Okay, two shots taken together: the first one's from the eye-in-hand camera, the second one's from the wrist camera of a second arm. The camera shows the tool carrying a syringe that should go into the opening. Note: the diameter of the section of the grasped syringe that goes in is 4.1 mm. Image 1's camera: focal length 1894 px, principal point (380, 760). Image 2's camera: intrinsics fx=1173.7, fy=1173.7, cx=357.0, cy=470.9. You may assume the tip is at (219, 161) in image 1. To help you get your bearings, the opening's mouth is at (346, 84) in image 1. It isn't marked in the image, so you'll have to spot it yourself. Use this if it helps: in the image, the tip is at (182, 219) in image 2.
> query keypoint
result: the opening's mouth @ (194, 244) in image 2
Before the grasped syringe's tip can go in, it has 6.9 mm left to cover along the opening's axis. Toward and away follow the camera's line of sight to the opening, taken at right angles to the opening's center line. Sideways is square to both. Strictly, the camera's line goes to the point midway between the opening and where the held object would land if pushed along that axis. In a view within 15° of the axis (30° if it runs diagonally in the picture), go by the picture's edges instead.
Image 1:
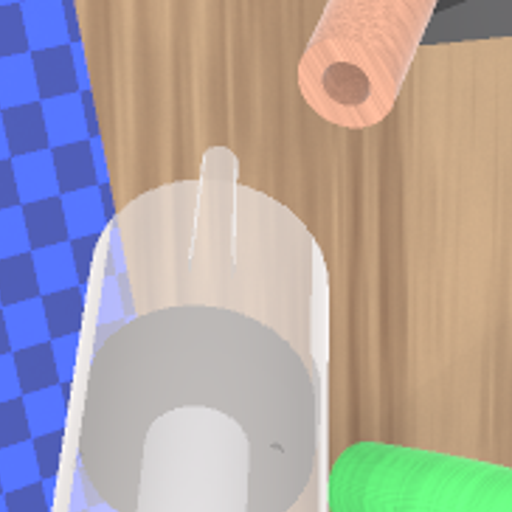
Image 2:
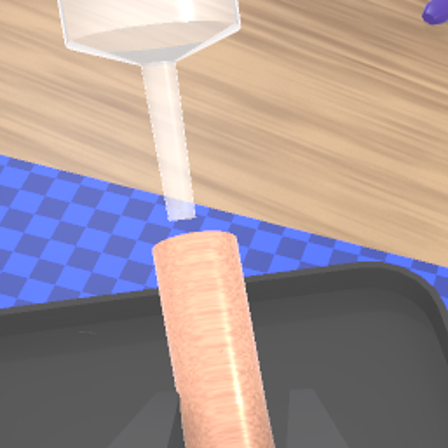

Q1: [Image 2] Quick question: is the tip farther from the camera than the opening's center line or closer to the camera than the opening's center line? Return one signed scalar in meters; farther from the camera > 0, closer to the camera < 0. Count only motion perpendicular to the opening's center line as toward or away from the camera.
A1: 0.0121
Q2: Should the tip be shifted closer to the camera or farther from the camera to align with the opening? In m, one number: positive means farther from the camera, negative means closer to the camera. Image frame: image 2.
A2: -0.0121
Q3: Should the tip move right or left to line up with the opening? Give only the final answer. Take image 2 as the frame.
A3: Right
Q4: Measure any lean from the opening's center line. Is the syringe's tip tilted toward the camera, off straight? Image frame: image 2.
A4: No.
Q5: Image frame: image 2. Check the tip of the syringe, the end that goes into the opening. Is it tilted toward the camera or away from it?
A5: Away from it
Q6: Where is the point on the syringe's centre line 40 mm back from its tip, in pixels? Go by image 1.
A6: (199, 415)
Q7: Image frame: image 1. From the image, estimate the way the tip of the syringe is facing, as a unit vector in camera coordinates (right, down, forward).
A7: [-0.02, -0.73, 0.68]
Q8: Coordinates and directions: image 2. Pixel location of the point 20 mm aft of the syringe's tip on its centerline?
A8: (155, 49)
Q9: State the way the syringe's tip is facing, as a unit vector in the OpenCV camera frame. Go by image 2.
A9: [0.12, 0.96, 0.24]
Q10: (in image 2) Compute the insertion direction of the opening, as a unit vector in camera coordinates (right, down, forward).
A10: [0.18, 0.98, -0.07]
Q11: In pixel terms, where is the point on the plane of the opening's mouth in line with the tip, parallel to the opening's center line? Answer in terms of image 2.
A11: (191, 273)
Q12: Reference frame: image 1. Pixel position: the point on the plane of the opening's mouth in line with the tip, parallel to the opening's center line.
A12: (241, 118)
